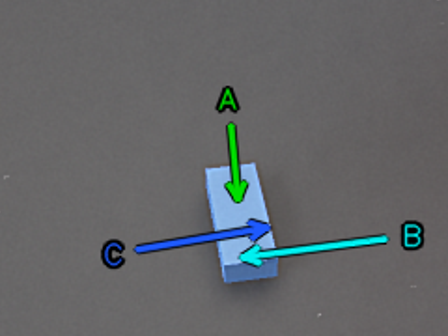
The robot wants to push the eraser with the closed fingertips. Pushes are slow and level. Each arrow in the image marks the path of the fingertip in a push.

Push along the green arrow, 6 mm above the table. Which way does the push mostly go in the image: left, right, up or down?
down

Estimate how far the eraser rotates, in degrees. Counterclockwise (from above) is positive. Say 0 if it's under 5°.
0
